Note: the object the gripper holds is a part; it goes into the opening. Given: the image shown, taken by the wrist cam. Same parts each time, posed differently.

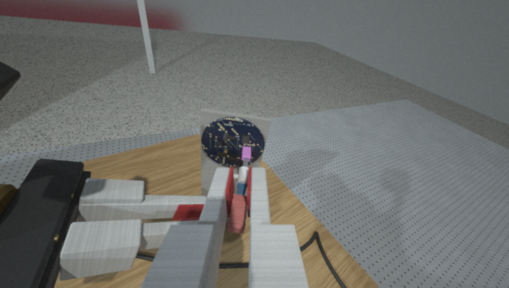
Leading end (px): (246, 159)
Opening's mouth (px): (246, 159)

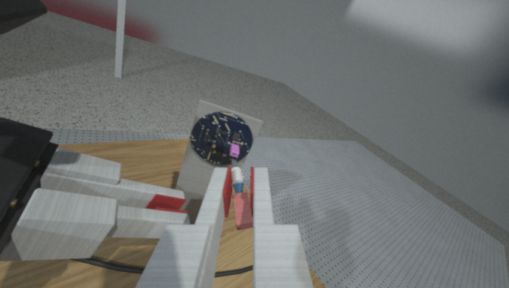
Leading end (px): (234, 161)
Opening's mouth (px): (234, 154)

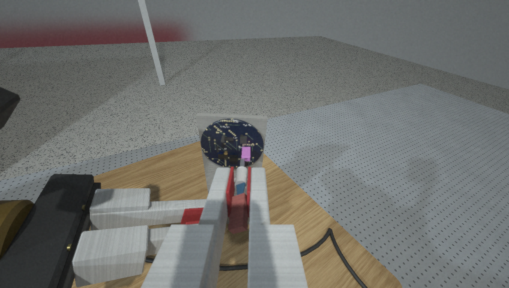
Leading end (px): (242, 159)
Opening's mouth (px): (245, 159)

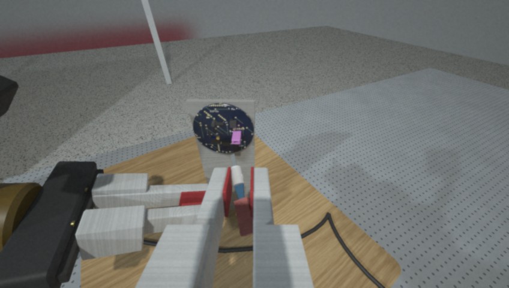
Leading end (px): (232, 154)
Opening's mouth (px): (236, 142)

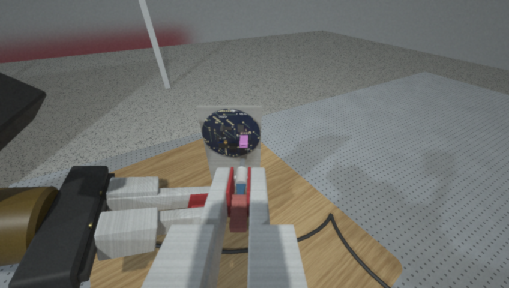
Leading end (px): (242, 159)
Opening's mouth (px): (243, 146)

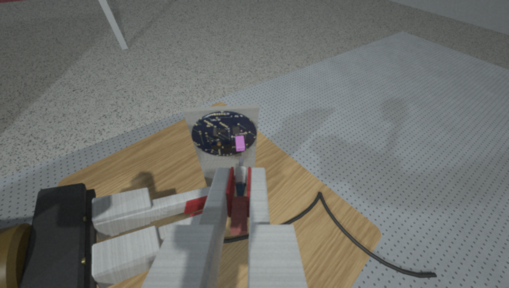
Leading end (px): (241, 157)
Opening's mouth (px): (240, 149)

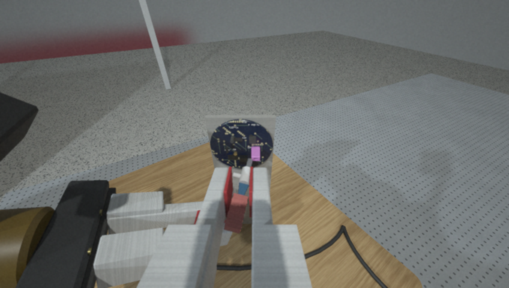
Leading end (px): (250, 159)
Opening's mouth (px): (255, 159)
